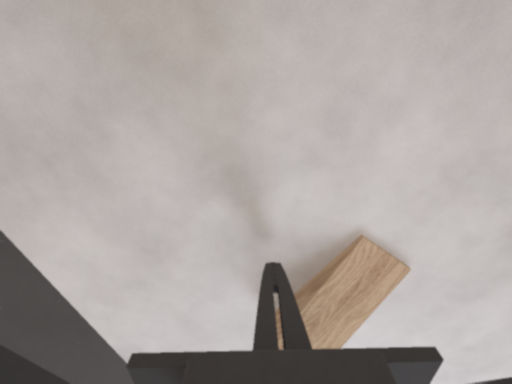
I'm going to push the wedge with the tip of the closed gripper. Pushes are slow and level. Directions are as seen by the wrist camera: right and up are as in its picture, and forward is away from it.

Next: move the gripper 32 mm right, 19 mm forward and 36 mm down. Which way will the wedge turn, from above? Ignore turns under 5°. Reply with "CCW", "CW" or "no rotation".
no rotation

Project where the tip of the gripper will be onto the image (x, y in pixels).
(314, 306)
